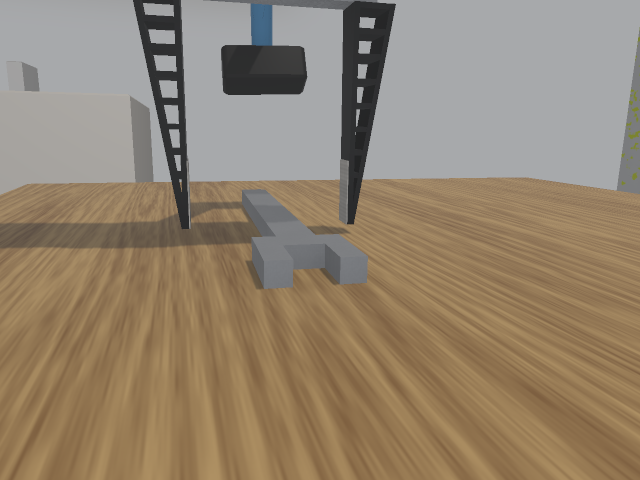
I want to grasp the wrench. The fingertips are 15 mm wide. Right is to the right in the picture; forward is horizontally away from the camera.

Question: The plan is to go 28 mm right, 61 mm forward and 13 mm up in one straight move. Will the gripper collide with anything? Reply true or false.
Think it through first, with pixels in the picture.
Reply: Path of the gripper's tip: [269, 224] to [321, 187]
Height above the table: 5 mm to 18 mm
Nothing is in the way.
Answer: false
